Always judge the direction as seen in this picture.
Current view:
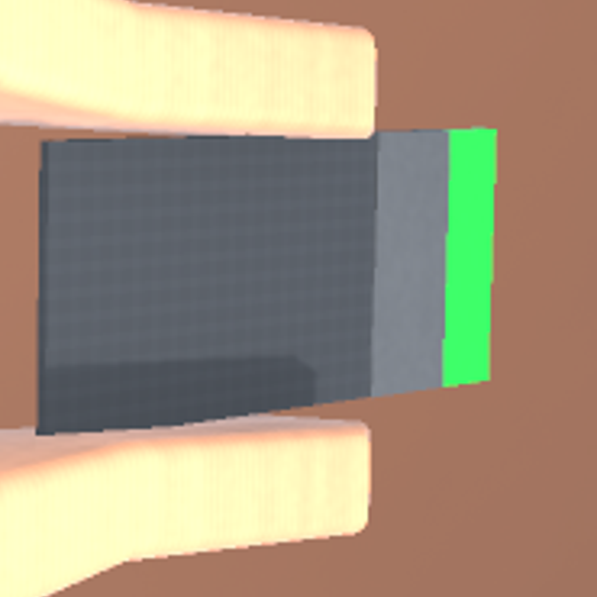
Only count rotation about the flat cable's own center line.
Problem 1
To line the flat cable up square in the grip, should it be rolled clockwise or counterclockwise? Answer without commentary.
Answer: counterclockwise

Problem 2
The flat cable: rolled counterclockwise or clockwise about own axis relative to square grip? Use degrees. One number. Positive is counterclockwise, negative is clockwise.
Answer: -5
